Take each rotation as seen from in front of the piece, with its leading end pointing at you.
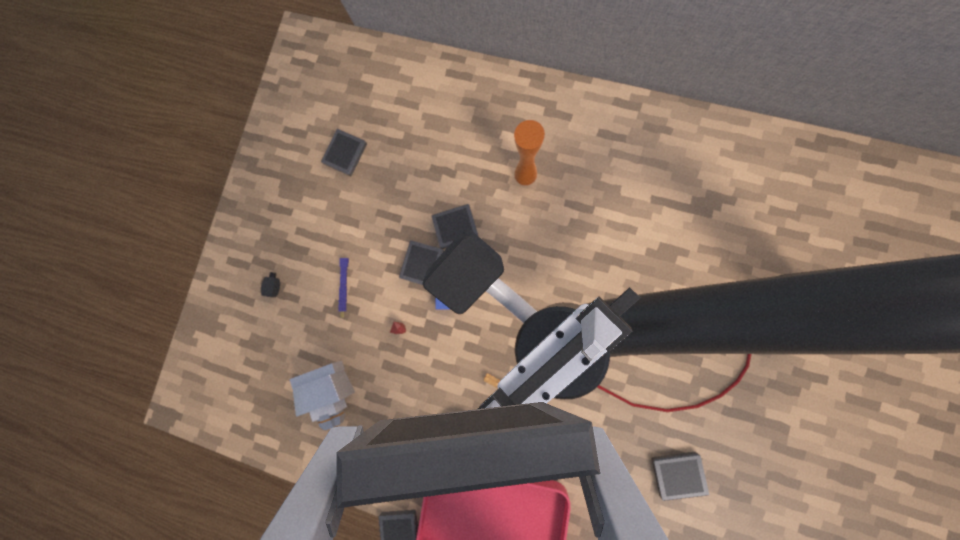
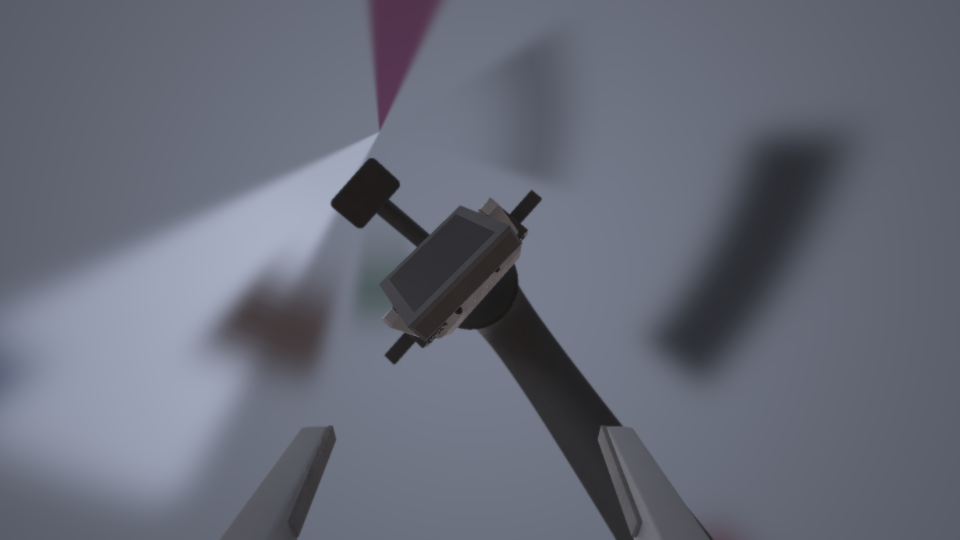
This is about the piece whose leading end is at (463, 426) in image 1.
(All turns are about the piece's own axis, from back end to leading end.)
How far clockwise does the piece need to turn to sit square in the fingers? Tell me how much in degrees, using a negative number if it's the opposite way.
-6

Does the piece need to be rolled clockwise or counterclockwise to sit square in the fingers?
counterclockwise
